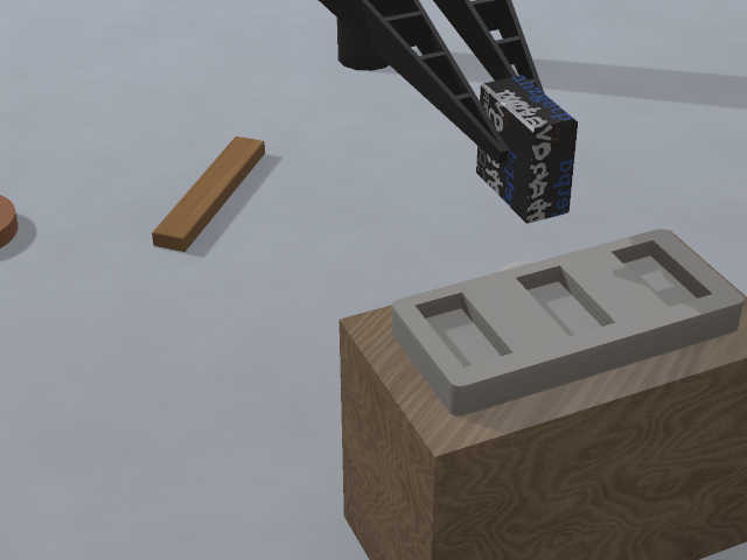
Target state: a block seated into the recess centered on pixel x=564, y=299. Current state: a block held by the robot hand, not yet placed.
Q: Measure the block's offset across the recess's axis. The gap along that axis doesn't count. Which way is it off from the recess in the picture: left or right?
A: Left
